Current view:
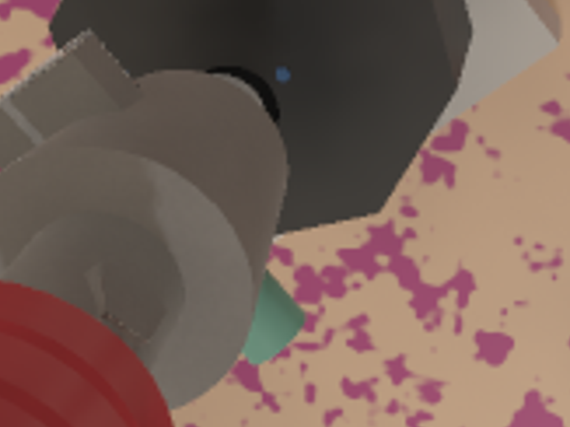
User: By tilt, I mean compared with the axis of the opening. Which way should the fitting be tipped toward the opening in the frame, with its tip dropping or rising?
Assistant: dropping
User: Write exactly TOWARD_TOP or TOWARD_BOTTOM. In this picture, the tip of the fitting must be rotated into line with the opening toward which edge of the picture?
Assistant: TOWARD_BOTTOM
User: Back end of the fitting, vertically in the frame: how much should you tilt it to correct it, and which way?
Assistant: 2°, up
